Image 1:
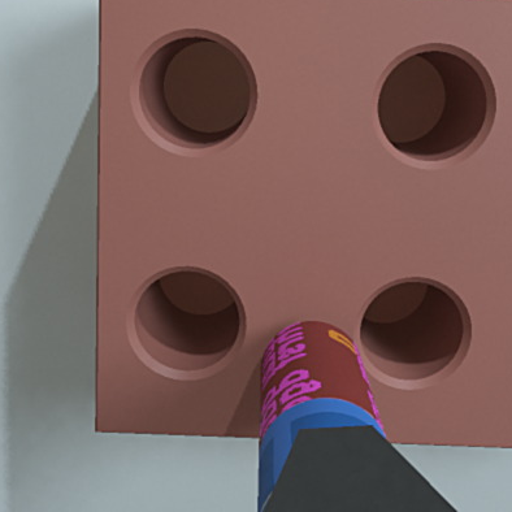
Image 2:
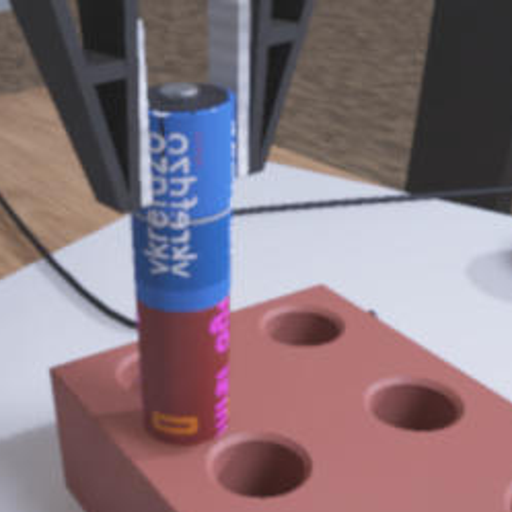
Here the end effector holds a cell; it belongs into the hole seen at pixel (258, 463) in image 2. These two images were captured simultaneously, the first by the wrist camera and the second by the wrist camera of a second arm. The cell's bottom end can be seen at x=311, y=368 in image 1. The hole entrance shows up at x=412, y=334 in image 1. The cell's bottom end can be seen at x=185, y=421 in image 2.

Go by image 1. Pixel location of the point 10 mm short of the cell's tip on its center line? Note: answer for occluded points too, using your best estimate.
x=314, y=392
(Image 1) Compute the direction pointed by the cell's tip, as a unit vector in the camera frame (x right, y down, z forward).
[-0.03, -0.19, 0.98]
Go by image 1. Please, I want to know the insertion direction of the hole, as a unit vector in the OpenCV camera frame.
[-0.03, -0.19, 0.98]
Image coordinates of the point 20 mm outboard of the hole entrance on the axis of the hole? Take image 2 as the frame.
x=263, y=380
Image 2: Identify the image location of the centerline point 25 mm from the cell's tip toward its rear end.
x=183, y=316
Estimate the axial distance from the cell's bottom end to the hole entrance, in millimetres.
1.8 mm
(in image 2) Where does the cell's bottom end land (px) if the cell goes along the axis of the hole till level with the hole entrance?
x=185, y=428
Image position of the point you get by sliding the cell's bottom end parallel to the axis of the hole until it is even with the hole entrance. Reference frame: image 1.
x=310, y=364
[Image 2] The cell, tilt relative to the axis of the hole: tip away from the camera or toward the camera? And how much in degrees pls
0°
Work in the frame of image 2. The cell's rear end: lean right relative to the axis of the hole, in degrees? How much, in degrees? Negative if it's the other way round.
0
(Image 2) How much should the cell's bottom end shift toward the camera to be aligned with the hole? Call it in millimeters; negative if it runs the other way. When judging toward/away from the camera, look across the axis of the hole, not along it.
11.8
